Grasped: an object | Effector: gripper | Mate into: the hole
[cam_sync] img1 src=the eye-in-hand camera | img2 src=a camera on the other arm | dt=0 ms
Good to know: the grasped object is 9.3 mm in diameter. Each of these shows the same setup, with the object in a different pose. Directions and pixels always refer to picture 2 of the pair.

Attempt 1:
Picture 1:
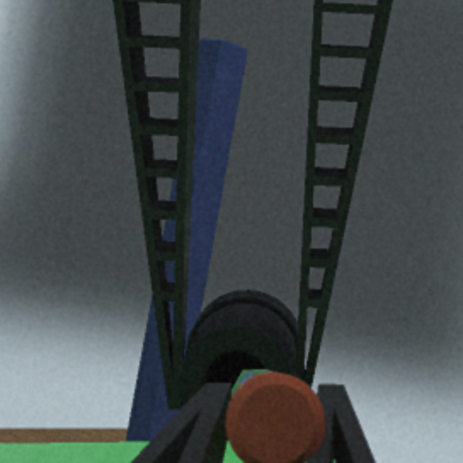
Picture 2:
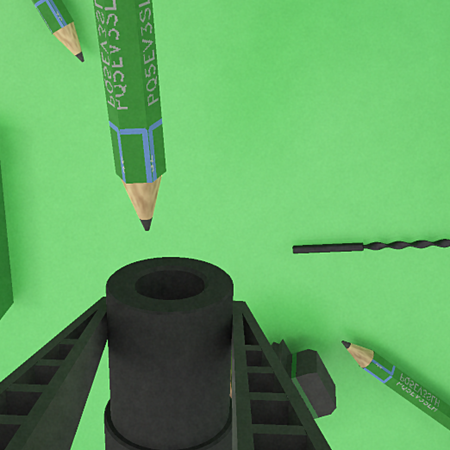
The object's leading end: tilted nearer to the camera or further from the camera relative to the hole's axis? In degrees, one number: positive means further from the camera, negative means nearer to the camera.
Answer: 12

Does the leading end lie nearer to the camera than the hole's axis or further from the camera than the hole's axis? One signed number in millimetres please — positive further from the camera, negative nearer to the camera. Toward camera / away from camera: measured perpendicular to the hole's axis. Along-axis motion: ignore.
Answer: -1

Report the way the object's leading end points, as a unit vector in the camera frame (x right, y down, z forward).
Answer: [0.04, 0.86, 0.51]

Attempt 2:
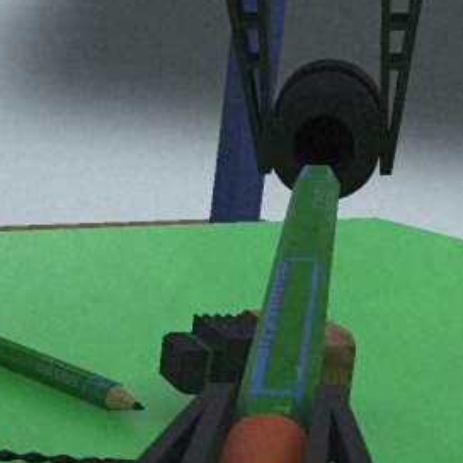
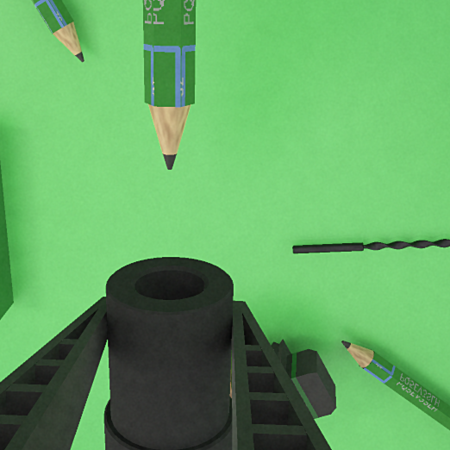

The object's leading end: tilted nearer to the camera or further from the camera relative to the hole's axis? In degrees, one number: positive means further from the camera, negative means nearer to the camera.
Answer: 0

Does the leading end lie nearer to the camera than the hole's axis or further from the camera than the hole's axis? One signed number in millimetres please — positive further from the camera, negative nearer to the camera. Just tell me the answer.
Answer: 0

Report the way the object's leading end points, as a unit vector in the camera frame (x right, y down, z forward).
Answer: [-0.02, 0.95, 0.32]

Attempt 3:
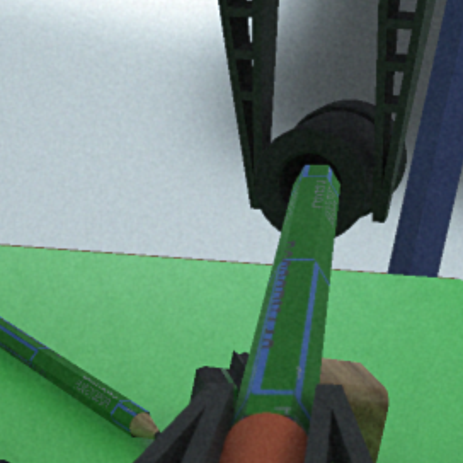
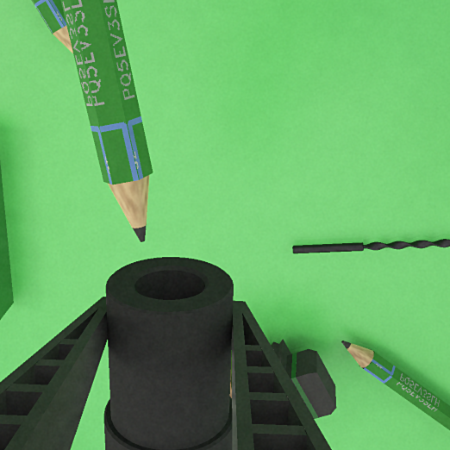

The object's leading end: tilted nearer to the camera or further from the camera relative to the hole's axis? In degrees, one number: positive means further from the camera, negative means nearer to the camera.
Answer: -4

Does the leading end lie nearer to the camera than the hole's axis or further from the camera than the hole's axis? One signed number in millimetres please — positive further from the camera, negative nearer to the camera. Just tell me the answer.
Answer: -5

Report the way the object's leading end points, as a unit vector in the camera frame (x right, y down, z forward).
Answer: [0.18, 0.95, 0.27]

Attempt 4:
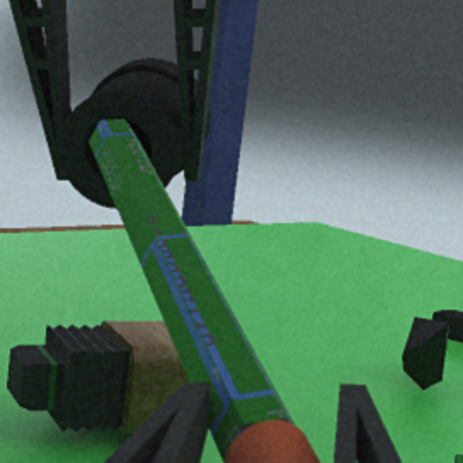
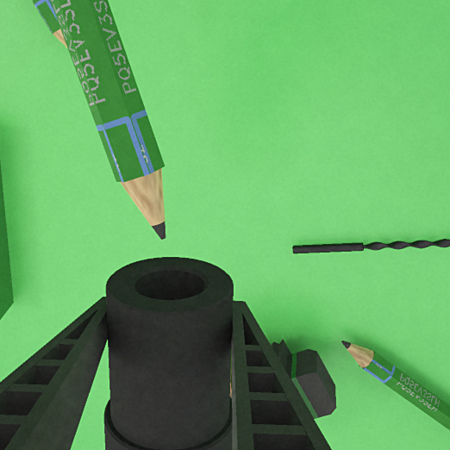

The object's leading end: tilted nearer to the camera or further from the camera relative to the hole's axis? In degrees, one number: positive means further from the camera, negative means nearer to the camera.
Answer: -8

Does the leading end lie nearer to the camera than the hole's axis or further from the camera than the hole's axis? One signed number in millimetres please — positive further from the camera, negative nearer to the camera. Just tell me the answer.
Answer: -9

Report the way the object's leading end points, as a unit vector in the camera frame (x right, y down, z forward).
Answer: [0.31, 0.93, 0.20]

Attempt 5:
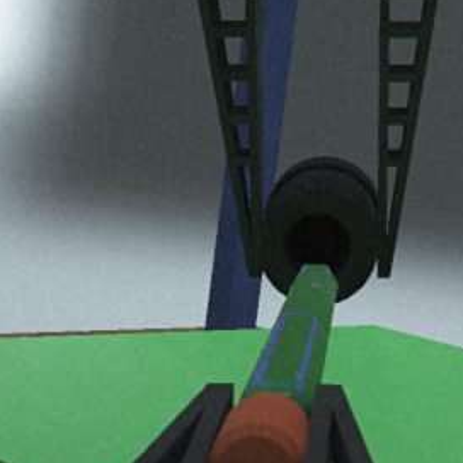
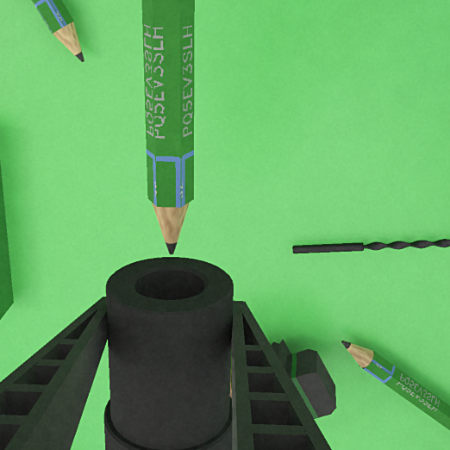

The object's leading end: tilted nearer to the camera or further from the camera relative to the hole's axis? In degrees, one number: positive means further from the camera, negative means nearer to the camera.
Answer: 6

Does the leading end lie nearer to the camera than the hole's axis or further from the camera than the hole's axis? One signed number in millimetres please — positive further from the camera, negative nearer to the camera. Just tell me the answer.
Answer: 5

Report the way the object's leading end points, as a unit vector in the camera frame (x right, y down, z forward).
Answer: [-0.01, 0.91, 0.42]
